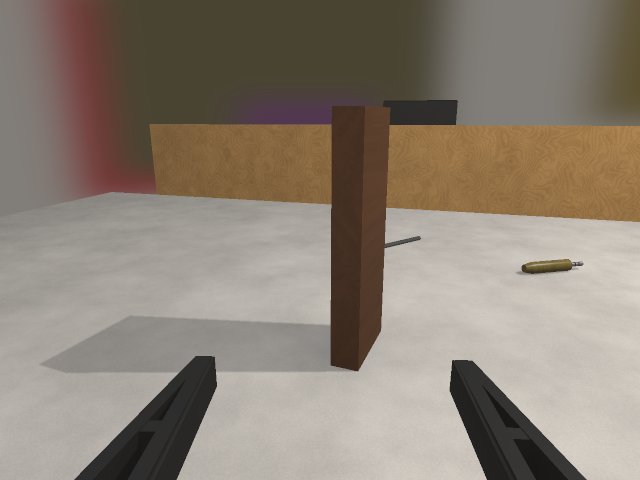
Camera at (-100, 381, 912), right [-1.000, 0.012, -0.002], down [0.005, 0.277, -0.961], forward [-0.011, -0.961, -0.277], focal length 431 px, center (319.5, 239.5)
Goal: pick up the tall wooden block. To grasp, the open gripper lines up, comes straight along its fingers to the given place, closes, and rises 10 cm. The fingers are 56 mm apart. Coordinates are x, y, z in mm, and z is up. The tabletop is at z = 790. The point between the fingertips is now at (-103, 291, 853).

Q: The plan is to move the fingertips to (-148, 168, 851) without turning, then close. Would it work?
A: No.

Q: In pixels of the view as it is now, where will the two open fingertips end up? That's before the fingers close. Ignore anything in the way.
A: (355, 239) and (464, 240)

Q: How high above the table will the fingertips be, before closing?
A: 61 mm

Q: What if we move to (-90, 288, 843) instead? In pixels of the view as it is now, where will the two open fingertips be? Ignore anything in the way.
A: (167, 399) and (389, 403)

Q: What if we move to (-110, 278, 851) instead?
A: (250, 352) and (459, 355)

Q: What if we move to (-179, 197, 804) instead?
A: (422, 348) and (539, 350)

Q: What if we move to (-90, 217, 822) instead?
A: (227, 335) and (359, 337)

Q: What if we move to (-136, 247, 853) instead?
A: (339, 296) and (506, 298)
